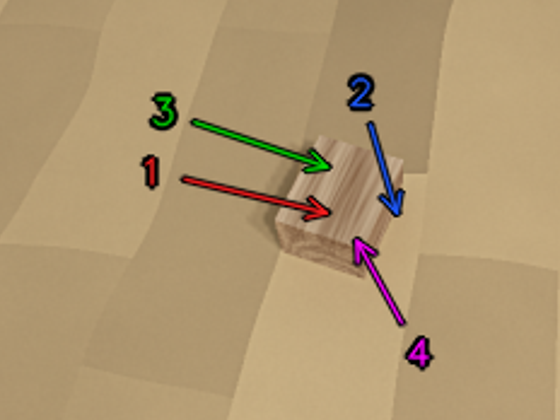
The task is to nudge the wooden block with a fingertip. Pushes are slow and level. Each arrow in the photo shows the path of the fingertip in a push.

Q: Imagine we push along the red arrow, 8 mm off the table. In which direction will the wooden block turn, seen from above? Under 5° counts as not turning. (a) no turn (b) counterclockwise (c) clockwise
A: b
